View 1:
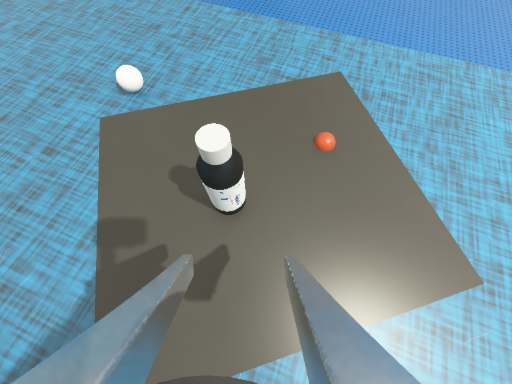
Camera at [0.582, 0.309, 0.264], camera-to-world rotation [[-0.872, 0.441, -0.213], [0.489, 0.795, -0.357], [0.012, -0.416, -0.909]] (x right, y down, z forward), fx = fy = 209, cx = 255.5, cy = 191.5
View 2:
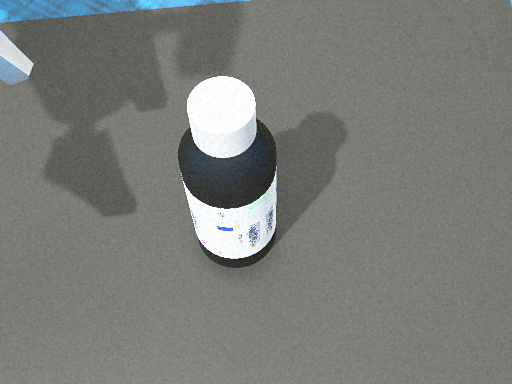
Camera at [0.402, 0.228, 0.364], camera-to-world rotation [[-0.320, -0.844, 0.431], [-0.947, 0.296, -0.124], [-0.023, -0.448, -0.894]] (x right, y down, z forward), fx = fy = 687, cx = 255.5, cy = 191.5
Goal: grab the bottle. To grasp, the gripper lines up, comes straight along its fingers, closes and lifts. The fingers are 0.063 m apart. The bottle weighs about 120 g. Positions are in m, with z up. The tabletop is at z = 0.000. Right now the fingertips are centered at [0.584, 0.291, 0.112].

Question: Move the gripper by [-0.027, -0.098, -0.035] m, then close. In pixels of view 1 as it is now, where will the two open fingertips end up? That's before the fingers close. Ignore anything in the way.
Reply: [190, 168] and [250, 168]

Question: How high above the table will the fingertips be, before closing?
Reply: 0.076 m

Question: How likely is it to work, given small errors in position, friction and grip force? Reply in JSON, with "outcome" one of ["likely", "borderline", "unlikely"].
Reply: {"outcome": "likely"}

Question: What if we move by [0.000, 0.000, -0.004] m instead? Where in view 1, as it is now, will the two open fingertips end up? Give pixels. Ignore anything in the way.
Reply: [194, 265] and [283, 265]

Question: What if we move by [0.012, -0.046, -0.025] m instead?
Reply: [166, 225] and [239, 225]

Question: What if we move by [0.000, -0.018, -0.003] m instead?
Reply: [184, 242] and [270, 242]

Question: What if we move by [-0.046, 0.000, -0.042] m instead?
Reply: [252, 243] and [320, 243]
